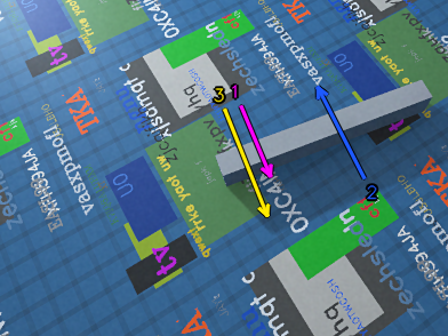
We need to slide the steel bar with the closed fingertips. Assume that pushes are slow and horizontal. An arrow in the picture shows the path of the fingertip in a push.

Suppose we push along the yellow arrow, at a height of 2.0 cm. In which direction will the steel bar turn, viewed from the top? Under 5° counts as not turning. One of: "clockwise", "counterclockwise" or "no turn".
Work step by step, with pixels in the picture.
The push goes from (224, 109) to (267, 215).
In the picture, it goes mostly down.
The center of mass is at (326, 131).
The push's line passes left of the center of mass.
Pushing down, left of the center of mass, turns it counterclockwise.
Answer: counterclockwise
